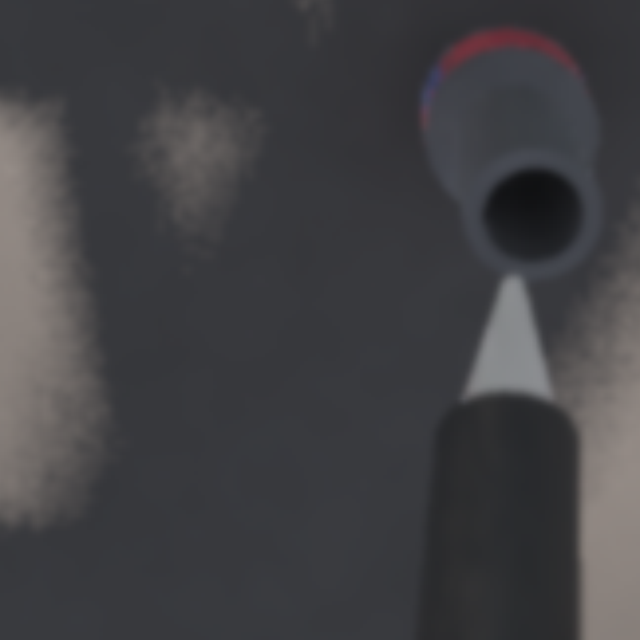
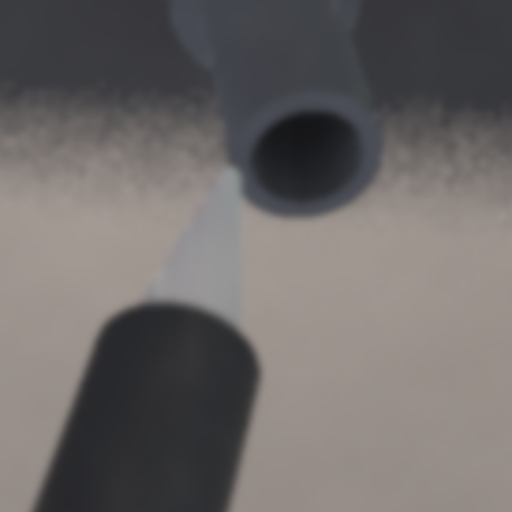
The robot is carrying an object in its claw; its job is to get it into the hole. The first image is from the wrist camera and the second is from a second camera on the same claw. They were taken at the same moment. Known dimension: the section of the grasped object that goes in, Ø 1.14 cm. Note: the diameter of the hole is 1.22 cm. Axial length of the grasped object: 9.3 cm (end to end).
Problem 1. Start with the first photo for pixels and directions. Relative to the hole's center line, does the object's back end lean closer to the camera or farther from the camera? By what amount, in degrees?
Farther, 13°
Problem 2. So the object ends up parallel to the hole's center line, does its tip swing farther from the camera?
Yes
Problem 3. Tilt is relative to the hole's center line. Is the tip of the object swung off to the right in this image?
Yes.
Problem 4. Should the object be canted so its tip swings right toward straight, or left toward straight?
Left
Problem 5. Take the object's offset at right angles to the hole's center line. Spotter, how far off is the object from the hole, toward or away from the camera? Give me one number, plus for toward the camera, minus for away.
-7.3 mm
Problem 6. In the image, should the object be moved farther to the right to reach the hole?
Yes
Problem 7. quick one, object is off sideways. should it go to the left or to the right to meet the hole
to the right
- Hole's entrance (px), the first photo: [533, 215]
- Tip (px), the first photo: [513, 283]
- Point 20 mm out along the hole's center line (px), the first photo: [550, 279]
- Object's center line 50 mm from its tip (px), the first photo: [500, 600]
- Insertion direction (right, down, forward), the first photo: [-0.02, -0.32, 0.95]
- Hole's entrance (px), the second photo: [307, 157]
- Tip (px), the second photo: [230, 176]
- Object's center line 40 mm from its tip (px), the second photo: [147, 461]
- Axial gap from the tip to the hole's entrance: 1.6 mm
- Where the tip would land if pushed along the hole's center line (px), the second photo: [228, 166]
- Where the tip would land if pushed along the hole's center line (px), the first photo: [512, 278]
